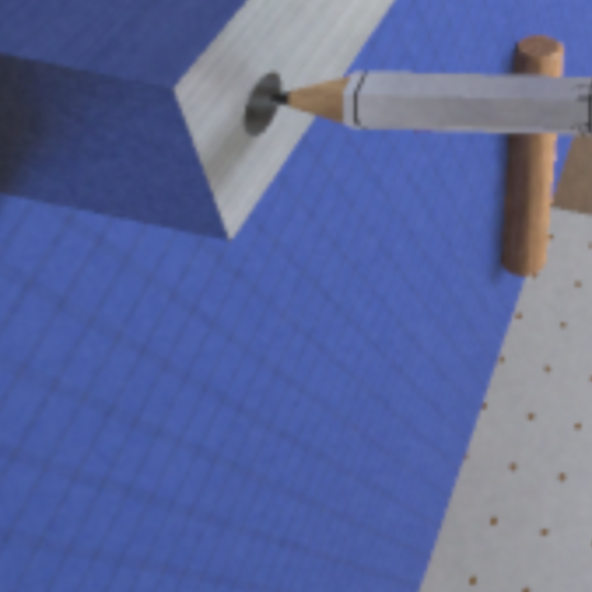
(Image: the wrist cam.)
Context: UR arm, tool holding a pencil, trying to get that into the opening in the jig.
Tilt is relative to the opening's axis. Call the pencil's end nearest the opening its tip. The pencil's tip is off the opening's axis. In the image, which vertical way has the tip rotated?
Down

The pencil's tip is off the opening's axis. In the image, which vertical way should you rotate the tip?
Up

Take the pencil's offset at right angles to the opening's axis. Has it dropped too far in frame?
No
